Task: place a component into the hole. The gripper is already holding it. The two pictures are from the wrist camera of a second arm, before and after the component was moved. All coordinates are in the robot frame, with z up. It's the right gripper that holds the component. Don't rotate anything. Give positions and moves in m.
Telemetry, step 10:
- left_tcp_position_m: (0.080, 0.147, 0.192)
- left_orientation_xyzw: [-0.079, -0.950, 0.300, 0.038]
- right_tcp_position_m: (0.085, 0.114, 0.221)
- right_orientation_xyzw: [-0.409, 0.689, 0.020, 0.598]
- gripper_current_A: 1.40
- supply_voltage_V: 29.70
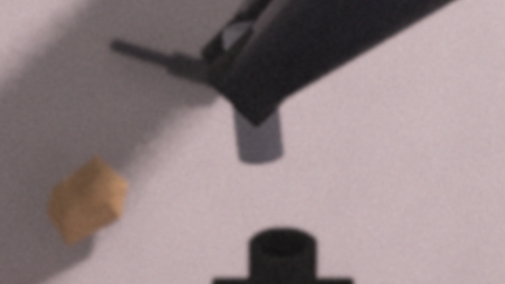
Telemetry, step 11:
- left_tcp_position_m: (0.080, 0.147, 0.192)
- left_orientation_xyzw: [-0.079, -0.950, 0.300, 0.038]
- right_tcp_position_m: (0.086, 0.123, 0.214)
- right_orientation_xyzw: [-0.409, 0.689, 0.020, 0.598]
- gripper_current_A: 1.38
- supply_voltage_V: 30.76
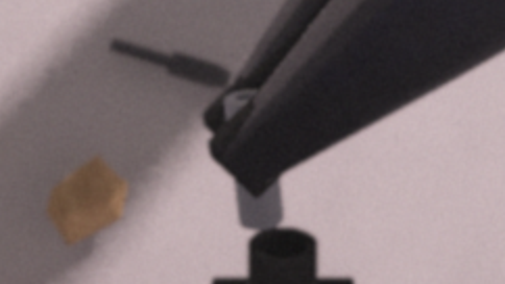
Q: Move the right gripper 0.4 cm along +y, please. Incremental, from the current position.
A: (0.000, 0.004, 0.000)
